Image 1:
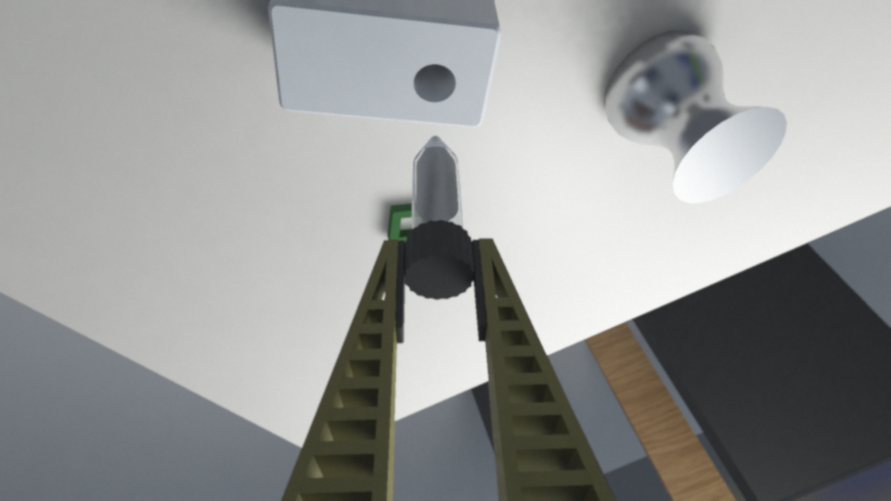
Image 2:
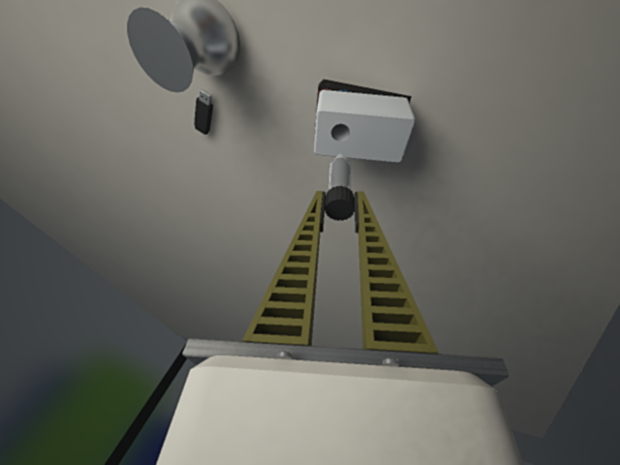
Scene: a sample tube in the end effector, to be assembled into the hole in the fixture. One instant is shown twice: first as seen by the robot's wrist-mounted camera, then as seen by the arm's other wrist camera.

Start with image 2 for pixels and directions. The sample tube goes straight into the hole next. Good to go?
Yes. It's lined up and straight, so push it straight in.
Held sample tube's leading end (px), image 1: (435, 140)
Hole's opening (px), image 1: (434, 83)
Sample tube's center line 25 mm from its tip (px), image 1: (436, 193)
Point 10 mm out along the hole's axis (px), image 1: (435, 99)
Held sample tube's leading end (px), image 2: (340, 155)
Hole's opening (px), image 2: (340, 132)
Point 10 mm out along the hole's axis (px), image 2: (340, 139)
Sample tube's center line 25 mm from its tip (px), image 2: (340, 177)
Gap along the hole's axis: 33.1 mm
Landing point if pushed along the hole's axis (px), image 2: (340, 132)
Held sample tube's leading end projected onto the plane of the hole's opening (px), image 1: (433, 83)
